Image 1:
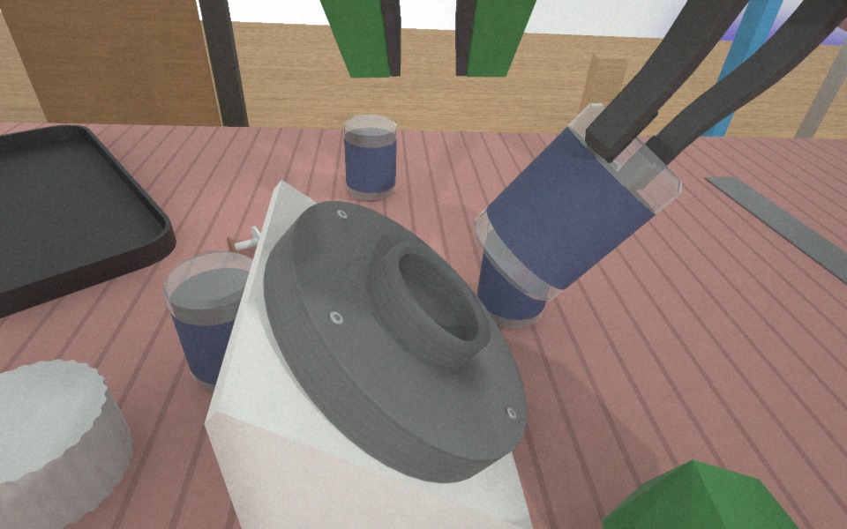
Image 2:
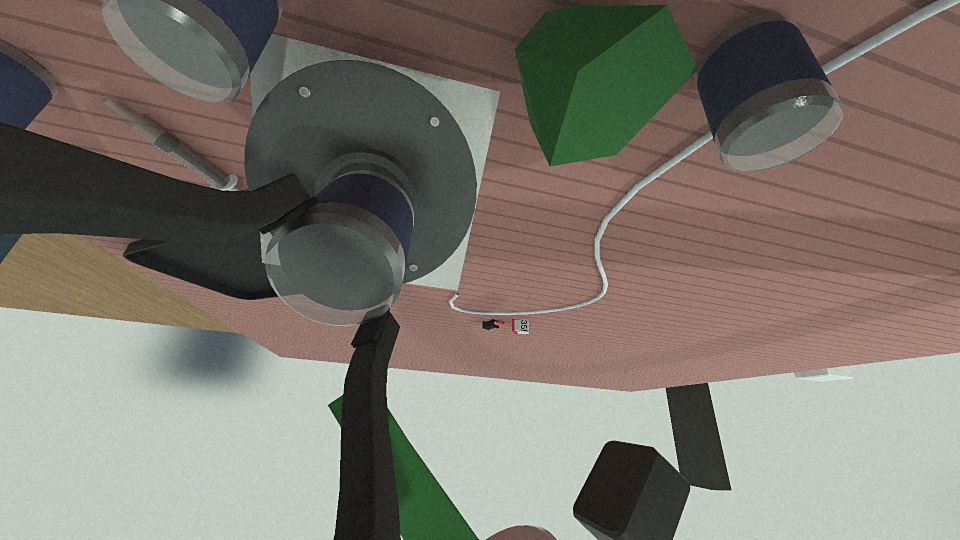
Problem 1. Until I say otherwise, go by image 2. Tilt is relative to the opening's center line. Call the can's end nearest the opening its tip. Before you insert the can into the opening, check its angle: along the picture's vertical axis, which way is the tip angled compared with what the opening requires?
Up

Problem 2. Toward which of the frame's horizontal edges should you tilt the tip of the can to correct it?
Toward the bottom edge

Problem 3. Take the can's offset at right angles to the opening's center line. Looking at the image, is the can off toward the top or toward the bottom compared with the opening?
It's off toward the top of the image.

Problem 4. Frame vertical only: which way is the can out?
Toward the top

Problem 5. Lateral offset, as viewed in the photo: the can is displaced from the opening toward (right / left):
Right

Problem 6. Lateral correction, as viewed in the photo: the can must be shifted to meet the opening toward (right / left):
Left
